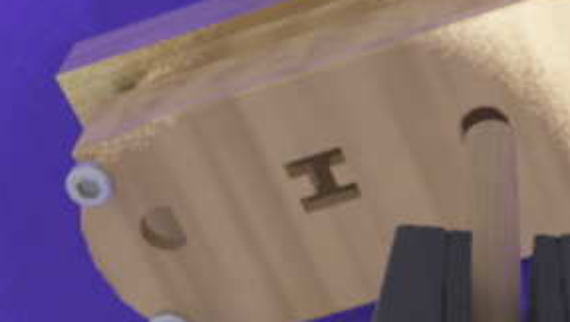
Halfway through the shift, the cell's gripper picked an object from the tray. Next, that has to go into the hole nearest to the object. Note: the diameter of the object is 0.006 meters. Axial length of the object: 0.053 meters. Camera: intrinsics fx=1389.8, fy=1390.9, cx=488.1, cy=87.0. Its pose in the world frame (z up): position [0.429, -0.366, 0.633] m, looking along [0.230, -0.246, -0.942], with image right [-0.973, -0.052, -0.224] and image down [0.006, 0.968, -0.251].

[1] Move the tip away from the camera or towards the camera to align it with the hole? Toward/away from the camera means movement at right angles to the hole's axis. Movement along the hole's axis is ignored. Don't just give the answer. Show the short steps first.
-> Tip at [491, 132], hole at [485, 130]
Gap along the axis ≈ 10.4 mm
Pushed straight in, it lands at [490, 93]
Its miss has a component of 37.6 px towards the camera
Scale that way ≈ 7.0 px/mm
Offset = 37.6 / 7.0 = 5.4 mm
Answer: away
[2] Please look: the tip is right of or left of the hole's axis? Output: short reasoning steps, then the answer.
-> Tip at [491, 132], hole at [485, 130]
Gap along the axis ≈ 10.4 mm
Pushed straight in, it lands at [490, 93]
Its miss has a component of 5.3 px right
Scale that way ≈ 7.9 px/mm
Offset = 5.3 / 7.9 = 0.7 mm
Answer: right
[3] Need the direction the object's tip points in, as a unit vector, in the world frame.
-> [0.17, -0.85, -0.50]
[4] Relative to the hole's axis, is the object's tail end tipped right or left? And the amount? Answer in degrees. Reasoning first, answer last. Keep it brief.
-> Tip at [491, 132]
20 mm back along its center line: [492, 266]
If it were straight, that would be at [491, 223]
The difference has a component of 1.1 px right
At about 9.31 px/mm, that's 1.1 / 9.31 = 0.1 mm
Its tail end leans asin(0.1 / 20) = 0° that way
Answer: 0°
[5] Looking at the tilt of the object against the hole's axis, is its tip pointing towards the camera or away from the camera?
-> towards
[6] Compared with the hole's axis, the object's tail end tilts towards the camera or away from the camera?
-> away
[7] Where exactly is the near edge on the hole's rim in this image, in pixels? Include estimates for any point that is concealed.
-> [485, 108]
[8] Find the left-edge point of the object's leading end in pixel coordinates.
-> [472, 133]
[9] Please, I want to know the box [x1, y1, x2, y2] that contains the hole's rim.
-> [460, 108, 510, 152]
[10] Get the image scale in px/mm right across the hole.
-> 7.8
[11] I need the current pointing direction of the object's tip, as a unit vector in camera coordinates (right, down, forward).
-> [-0.01, -0.70, 0.71]
